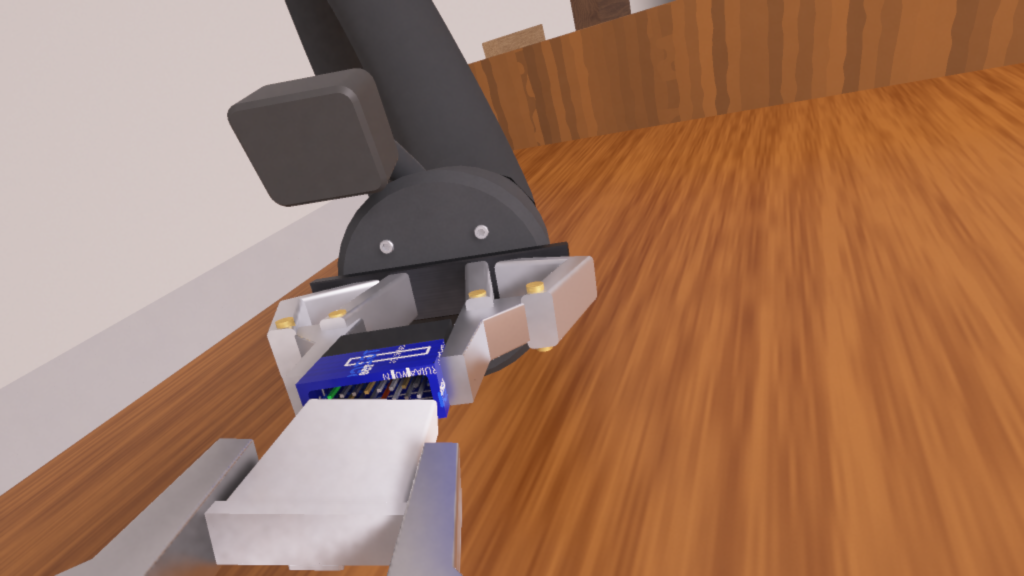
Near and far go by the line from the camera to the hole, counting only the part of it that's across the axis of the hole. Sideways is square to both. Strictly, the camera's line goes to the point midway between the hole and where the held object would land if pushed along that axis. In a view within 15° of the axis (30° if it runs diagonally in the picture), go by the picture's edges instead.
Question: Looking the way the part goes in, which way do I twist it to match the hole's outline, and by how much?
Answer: Counterclockwise, 10°
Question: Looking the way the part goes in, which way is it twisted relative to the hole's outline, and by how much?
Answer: Clockwise, 10°
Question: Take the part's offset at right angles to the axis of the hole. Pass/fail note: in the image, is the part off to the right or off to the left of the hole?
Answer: Off to the right
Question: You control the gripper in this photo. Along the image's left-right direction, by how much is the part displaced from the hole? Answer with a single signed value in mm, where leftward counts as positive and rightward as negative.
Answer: -2 mm
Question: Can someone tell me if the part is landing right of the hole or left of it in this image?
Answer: It's landing right of it.
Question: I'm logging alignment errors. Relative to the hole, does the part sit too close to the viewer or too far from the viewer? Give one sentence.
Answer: It sits too close to the viewer.
